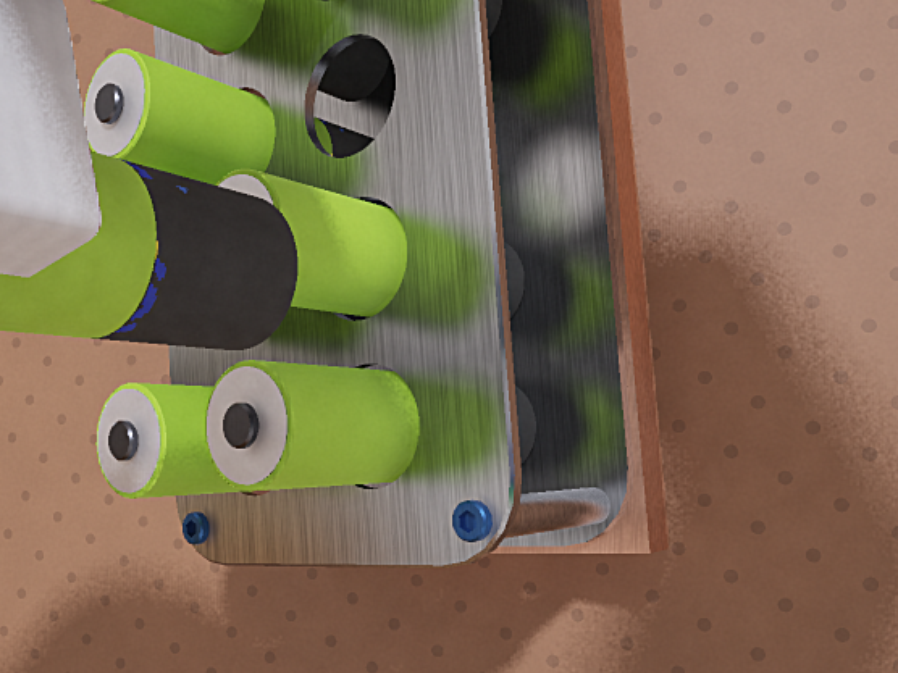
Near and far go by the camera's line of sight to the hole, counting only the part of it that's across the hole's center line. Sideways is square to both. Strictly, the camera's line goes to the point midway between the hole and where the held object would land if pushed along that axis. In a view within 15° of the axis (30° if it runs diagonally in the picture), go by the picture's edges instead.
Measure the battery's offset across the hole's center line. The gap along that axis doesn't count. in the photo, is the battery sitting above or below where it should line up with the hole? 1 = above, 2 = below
2
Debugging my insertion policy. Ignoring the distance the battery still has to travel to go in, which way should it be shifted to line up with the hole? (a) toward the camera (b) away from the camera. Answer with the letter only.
b
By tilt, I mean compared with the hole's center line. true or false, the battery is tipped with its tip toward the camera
false
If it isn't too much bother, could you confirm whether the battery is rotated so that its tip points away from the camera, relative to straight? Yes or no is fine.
Yes
